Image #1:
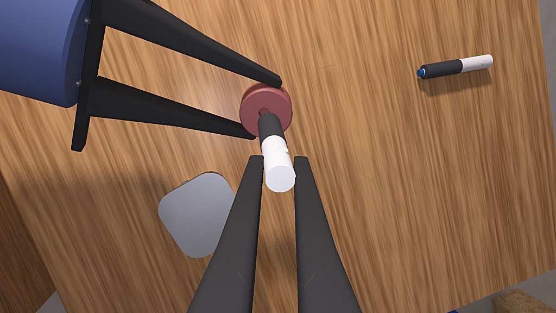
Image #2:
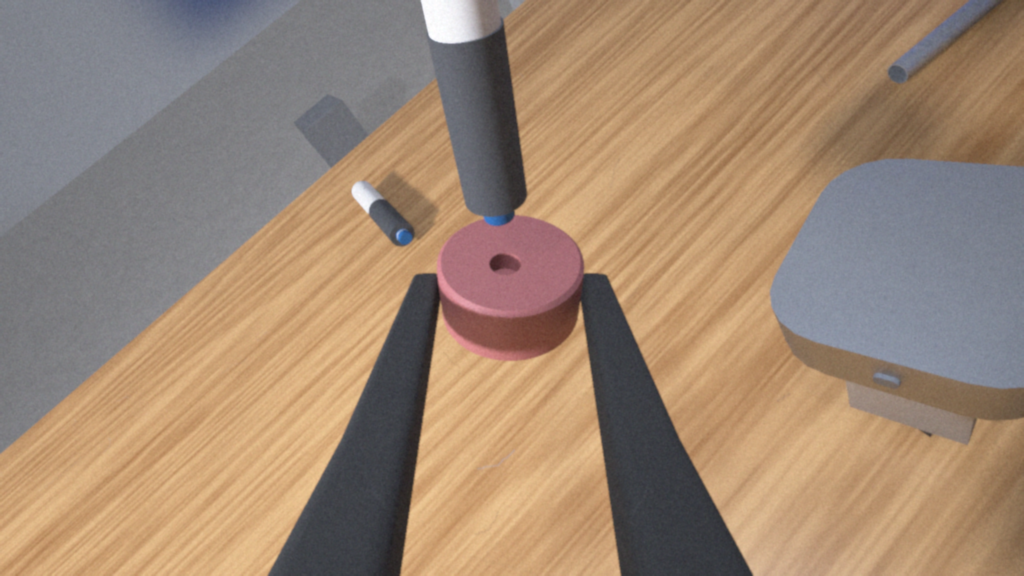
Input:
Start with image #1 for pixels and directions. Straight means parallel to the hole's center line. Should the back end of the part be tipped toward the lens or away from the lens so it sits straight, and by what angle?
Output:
Away from the lens, 7°
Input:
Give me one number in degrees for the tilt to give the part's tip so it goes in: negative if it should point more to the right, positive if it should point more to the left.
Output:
-4°
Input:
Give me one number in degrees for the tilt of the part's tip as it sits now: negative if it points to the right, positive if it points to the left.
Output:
+4°
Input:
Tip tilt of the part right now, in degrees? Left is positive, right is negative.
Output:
+4°
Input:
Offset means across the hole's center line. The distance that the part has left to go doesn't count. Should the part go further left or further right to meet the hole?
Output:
left
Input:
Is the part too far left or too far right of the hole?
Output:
right
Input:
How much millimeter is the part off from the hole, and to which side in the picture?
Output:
2.7 mm to the right
